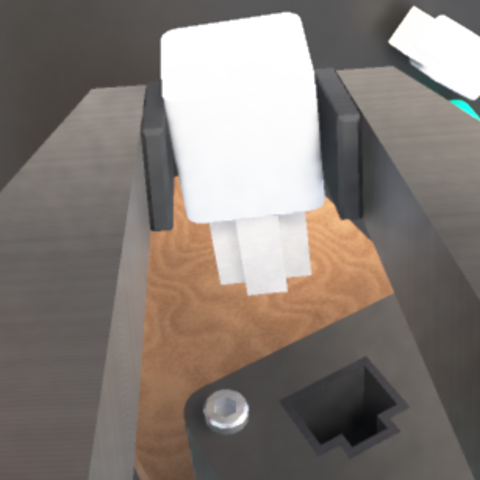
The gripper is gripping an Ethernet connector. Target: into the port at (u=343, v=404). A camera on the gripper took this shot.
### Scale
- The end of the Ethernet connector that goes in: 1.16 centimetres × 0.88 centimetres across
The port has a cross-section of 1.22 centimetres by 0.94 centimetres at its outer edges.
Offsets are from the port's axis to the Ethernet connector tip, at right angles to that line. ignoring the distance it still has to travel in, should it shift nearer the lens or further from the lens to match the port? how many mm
nearer the lens, 8 mm

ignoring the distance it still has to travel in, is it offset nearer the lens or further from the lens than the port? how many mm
further from the lens, 8 mm

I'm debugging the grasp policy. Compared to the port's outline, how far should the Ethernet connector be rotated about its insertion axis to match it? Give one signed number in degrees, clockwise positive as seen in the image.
-26°

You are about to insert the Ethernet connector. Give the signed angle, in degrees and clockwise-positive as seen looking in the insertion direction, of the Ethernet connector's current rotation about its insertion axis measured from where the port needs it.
+26°

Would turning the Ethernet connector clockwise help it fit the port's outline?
No.

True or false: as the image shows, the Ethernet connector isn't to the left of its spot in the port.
False

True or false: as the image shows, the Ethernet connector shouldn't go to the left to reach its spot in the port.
True

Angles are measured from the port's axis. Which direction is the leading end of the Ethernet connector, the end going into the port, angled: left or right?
right
